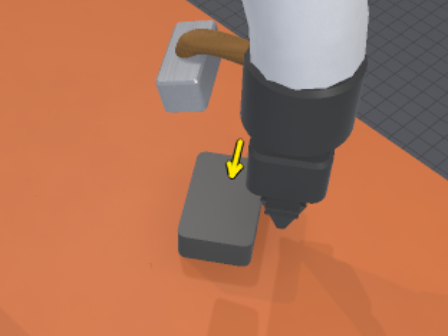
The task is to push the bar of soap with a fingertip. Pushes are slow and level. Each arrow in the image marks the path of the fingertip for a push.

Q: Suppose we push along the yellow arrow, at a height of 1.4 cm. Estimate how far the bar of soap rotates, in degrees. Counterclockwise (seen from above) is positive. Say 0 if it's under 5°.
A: 0

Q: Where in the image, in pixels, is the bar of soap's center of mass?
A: [223, 207]

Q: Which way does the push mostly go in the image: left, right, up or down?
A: down

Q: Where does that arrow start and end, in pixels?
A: From [240, 141] to [232, 175]
